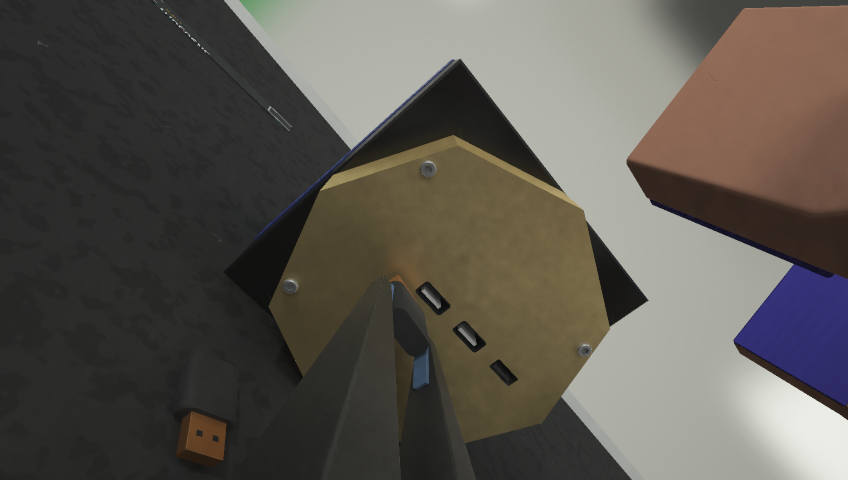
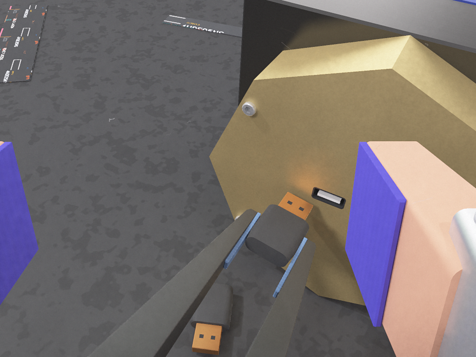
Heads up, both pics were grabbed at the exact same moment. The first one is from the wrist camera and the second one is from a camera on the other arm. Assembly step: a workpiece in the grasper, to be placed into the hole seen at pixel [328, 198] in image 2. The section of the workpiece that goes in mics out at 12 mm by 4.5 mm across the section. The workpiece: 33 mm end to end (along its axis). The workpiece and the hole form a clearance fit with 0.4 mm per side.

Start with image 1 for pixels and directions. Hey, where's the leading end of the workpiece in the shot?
[402, 290]

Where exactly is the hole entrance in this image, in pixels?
[433, 298]

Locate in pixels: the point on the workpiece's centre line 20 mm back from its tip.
[404, 314]

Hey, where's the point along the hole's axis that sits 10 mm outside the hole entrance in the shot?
[433, 311]

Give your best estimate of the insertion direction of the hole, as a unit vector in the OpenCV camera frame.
[0.00, -0.34, 0.94]

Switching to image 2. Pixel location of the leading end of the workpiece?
[299, 201]

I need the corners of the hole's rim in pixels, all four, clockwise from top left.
[314, 187], [344, 199], [341, 208], [312, 196]

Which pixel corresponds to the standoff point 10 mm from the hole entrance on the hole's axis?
[319, 214]

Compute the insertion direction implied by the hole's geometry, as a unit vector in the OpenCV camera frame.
[0.47, -0.60, 0.65]

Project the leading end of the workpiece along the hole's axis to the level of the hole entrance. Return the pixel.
[301, 197]

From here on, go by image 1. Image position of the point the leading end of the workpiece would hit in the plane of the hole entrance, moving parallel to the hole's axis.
[402, 287]

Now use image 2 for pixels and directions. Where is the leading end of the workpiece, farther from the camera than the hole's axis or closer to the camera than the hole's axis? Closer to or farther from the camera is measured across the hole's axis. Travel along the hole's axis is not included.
farther

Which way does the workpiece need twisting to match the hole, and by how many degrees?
Counterclockwise, 8°

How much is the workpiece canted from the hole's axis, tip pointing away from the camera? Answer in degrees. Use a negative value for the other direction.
6

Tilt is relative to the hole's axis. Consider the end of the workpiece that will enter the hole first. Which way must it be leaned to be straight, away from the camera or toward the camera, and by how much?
Toward the camera, 6°
